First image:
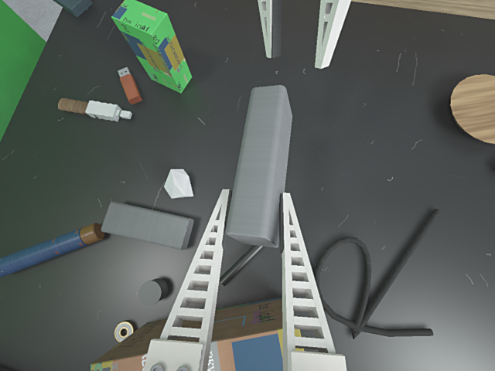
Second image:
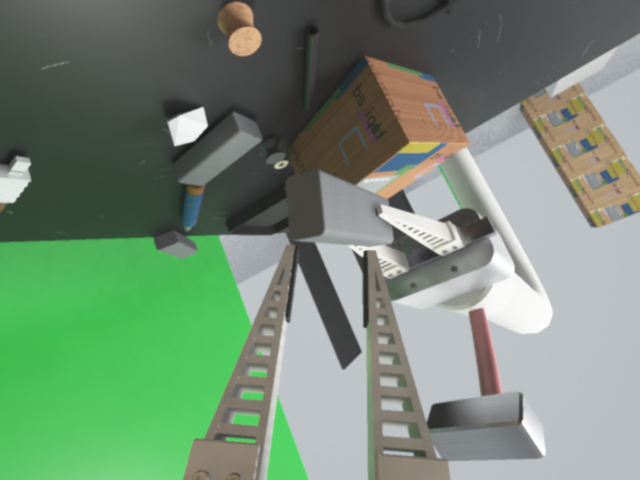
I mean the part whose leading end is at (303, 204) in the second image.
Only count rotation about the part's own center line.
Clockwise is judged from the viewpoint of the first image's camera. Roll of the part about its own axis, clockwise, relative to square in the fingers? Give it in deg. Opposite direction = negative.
-17
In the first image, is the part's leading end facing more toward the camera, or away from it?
Away
